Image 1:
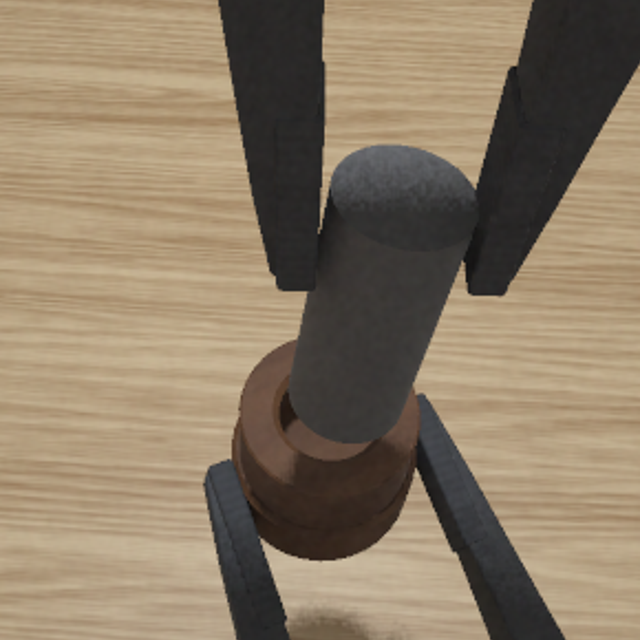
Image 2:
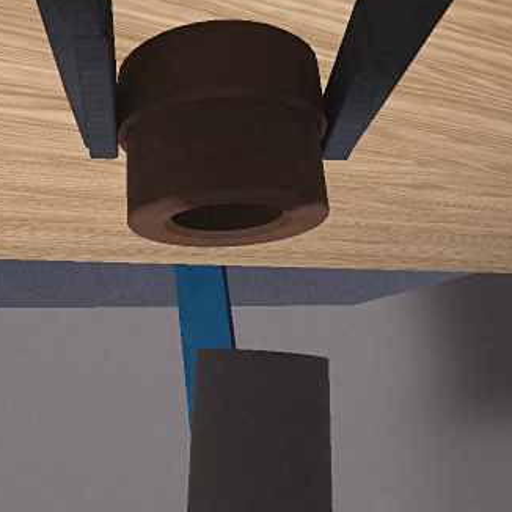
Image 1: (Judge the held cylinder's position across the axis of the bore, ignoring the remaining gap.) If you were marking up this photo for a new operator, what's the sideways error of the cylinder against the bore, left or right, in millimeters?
Right, 2 mm
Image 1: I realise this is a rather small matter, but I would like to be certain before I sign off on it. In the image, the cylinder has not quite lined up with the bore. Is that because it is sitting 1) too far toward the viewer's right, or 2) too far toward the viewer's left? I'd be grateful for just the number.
1
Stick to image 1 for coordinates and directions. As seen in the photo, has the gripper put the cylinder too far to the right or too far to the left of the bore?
It has put it too far to the right.
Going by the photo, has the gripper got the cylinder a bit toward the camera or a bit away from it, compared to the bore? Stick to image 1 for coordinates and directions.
A bit toward the camera, 8 mm.
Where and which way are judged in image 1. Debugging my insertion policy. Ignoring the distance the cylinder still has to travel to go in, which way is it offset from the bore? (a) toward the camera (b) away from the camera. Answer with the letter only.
a
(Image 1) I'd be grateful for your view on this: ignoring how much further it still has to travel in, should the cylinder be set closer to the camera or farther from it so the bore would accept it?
farther
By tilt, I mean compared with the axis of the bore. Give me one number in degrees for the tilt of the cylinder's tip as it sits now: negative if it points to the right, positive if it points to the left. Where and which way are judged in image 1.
+4°
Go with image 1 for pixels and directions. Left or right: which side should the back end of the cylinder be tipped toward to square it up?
Left
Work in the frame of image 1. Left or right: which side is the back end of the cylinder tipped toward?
Right
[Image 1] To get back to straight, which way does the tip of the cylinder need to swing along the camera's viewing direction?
Away from the camera
